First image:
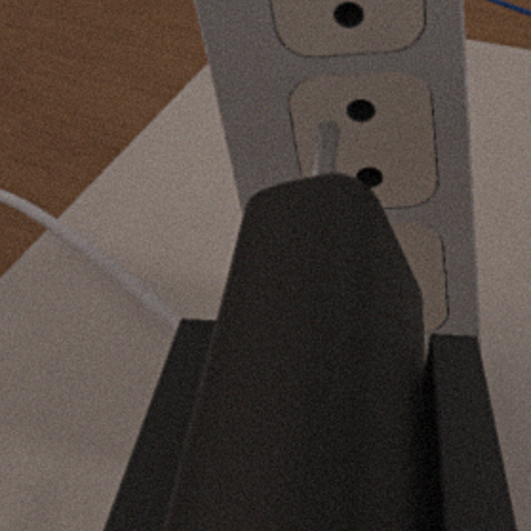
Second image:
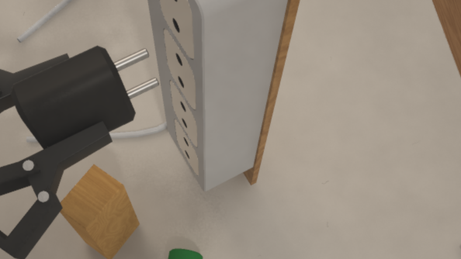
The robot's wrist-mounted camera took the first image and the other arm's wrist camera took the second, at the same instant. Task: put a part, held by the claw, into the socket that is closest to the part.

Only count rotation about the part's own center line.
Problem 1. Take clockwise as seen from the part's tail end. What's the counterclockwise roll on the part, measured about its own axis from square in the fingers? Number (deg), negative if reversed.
+23
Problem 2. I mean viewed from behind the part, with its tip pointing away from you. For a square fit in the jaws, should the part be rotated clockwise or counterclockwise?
clockwise
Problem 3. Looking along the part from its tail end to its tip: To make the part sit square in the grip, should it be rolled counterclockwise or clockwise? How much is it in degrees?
clockwise, 23°
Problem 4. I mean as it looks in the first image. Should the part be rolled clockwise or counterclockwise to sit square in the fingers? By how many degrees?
clockwise, 23°
